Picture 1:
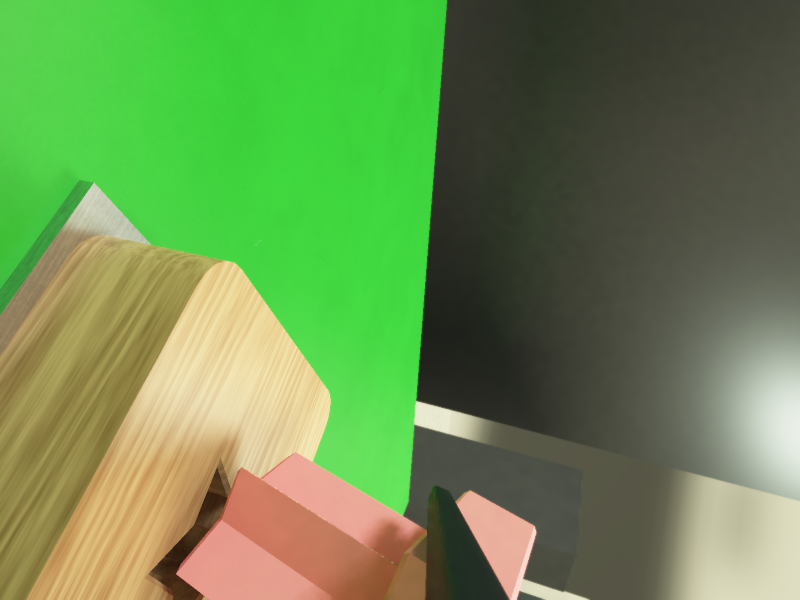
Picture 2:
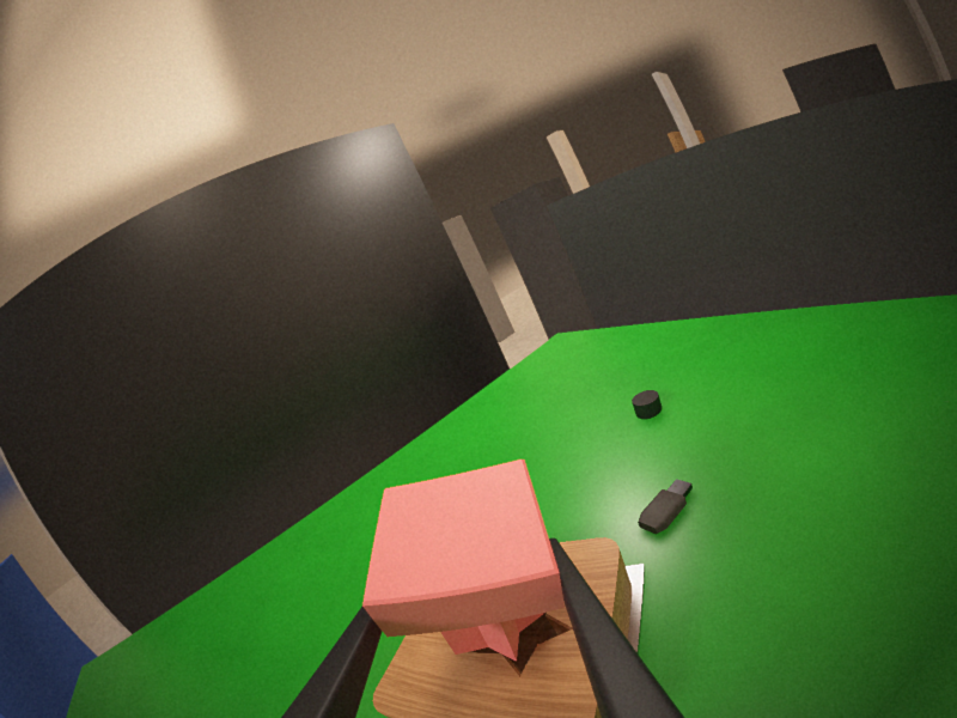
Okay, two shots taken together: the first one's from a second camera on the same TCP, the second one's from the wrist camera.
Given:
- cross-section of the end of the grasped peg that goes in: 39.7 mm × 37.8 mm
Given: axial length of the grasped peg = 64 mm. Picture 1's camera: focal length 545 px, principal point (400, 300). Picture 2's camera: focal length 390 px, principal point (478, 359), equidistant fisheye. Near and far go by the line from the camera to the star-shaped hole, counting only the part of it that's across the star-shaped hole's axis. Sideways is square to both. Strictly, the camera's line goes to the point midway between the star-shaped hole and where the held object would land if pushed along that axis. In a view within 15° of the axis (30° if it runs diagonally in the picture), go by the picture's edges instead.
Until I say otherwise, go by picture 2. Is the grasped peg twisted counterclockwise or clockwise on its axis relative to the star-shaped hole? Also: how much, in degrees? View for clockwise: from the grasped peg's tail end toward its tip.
24° counterclockwise
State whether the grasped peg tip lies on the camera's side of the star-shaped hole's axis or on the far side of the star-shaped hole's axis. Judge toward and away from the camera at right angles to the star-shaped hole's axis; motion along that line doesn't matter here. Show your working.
Picture 2: tip at (495, 624), star-shaped hole at (518, 628)
Picture 1: tip at (239, 519), star-shaped hole at (209, 548)
Let g be the gap along the axis, d the offset away from picture 2's camera, and s the offset to the right in picture 2
s ≈ -6.7 mm
In picture 2 it looks 6.9 mm out along the axis: 0.62 g + 0.79 d + 0.02 s = 6.9
In picture 1 it looks 3.7 mm out along the axis: 0.91 g + 0.27 d + 0.33 s = 3.7
Solving: g = 5.0 mm, d = 5.0 mm
Answer: far side
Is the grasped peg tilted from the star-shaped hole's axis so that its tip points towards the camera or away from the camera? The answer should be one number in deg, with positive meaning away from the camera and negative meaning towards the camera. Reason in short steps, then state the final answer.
Tip at (495, 624)
50 mm back along its center line: (464, 552)
If it were straight, that would be at (436, 550)
The difference has a component of 14.3 px towards the camera
At about 1.78 px/mm, that's 14.3 / 1.78 = 8.0 mm
Its tail end leans asin(8.0 / 50) = 9° that way, so its tip points away from the camera
Answer: +9
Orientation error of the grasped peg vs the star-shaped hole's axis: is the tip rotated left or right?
left
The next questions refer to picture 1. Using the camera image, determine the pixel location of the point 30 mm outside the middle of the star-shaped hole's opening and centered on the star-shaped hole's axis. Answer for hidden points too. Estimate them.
(321, 590)
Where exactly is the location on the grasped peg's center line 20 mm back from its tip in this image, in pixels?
(305, 563)
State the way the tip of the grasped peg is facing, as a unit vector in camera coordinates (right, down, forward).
[-0.86, -0.38, 0.34]
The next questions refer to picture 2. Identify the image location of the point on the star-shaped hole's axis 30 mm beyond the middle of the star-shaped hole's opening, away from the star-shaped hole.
(489, 589)
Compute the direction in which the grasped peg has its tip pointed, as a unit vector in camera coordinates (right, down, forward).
[0.23, 0.91, 0.34]
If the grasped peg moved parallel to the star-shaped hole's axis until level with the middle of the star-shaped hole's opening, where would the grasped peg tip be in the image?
(499, 630)
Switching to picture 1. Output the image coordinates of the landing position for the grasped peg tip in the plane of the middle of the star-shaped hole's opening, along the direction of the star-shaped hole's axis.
(222, 513)
